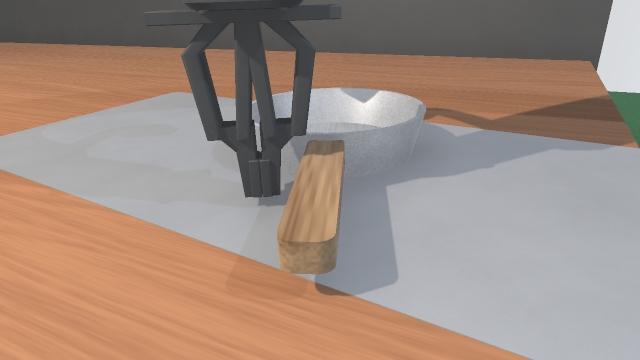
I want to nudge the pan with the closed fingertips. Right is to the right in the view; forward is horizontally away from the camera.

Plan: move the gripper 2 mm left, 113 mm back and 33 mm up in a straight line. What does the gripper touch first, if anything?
Nothing
